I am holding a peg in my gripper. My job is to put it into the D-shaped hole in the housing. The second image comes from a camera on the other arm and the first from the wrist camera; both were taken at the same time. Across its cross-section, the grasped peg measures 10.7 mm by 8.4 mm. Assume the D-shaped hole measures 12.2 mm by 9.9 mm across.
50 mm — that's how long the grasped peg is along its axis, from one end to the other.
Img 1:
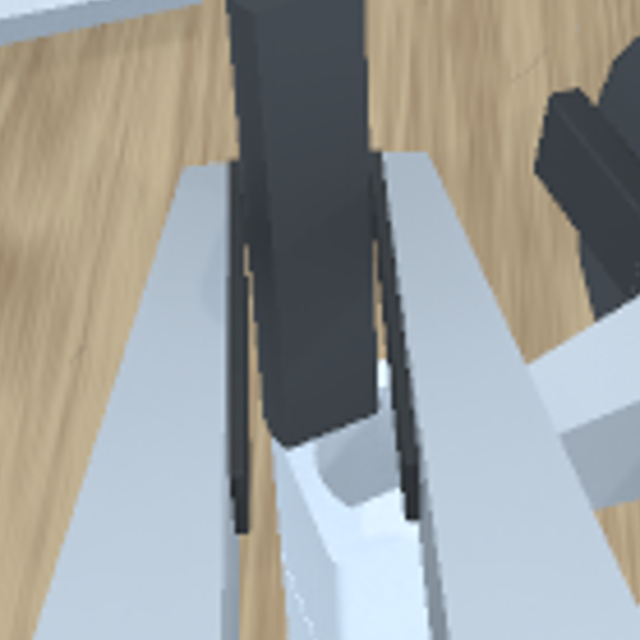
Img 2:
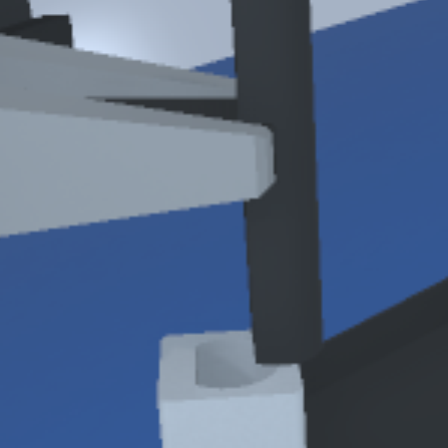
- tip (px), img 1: (320, 403)
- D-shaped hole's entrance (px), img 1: (382, 449)
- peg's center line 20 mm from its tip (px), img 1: (310, 249)
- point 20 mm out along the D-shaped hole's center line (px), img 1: (377, 292)
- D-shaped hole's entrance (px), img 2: (228, 362)
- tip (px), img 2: (278, 344)
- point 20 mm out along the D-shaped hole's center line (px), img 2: (216, 200)
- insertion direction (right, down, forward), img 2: [0.07, 0.95, 0.30]
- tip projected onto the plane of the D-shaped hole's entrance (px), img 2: (278, 345)
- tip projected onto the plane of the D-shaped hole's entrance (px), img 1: (320, 404)
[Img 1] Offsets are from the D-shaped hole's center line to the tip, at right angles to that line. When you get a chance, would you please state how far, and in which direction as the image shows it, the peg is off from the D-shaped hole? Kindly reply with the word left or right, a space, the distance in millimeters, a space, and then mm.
left 5.4 mm
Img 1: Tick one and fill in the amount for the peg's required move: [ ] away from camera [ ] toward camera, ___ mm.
Toward camera, 4.6 mm
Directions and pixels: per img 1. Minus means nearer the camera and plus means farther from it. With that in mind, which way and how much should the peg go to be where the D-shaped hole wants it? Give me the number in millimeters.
-4.6 mm
